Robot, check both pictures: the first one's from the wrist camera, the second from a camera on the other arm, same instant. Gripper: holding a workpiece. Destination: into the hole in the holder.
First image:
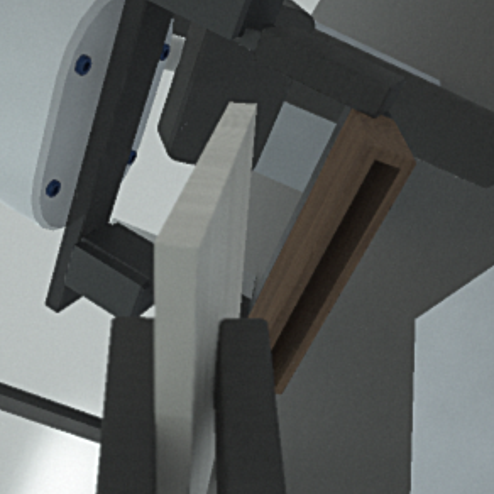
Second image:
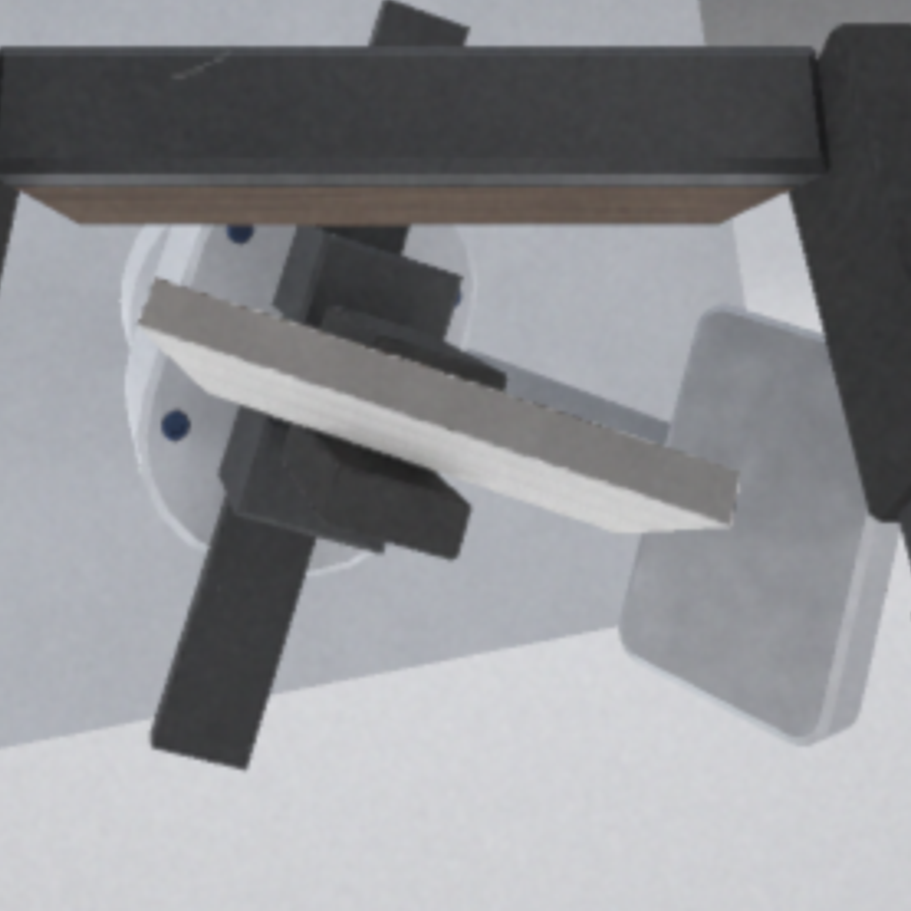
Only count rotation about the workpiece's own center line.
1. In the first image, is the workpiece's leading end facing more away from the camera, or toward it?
away
